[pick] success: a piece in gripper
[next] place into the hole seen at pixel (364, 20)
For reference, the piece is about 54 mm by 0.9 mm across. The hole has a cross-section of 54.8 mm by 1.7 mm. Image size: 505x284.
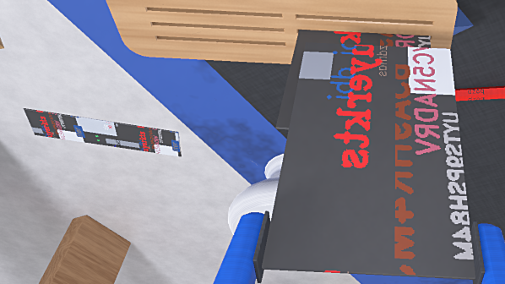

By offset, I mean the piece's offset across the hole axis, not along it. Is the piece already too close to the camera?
Yes
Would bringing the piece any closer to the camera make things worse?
Yes
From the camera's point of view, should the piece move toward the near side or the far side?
Toward the far side.
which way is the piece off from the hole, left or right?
right
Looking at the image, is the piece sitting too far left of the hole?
No
